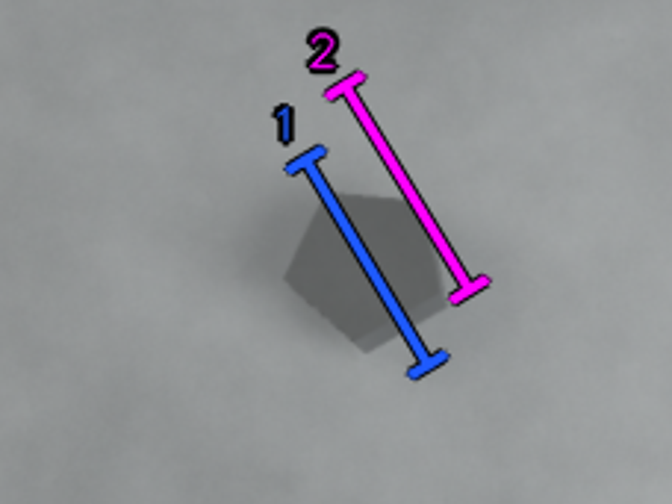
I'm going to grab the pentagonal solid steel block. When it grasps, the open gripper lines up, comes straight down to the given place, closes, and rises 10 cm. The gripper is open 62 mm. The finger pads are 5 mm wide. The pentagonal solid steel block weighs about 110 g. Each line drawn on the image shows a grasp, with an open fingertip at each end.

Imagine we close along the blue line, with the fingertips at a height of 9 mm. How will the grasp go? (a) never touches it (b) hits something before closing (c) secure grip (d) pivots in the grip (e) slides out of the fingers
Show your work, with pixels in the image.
Open fingertips: (305, 159) and (428, 364)
Way in: clear.
The fingers overlap it by 6 mm from their tips.
Width at the pads: 36 mm
Once gripped, the pads press on it head-on.
Weight: about 110 g
Center of mass: (370, 268), 3 mm horizontally from the middle of where it's gripped
The pads can hold that.
Answer: c
